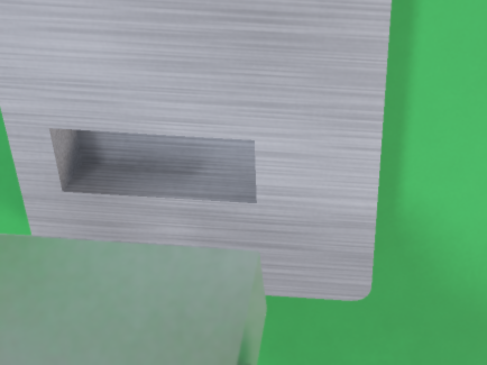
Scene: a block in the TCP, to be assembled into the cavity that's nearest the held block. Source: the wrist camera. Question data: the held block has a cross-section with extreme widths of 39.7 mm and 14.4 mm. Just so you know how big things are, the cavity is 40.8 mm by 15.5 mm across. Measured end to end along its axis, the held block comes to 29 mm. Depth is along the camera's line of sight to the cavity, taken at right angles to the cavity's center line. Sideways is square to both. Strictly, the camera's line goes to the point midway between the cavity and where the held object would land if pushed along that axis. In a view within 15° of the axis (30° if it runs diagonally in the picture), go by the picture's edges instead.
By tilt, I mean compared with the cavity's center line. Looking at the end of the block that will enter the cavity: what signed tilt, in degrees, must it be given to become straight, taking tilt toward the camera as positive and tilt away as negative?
-13°

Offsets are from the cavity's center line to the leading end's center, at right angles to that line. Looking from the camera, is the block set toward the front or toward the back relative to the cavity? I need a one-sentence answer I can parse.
It is set toward the front.

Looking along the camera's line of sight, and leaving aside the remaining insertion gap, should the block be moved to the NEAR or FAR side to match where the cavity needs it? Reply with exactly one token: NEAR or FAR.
FAR

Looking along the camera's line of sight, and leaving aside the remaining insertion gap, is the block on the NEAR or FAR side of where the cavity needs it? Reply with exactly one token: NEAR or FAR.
NEAR

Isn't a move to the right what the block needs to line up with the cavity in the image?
No

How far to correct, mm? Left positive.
3.0 mm

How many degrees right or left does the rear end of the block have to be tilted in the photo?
6° left.

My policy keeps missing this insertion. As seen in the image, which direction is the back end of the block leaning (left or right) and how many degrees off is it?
Right, 6 degrees

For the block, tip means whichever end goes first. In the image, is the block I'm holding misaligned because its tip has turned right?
No
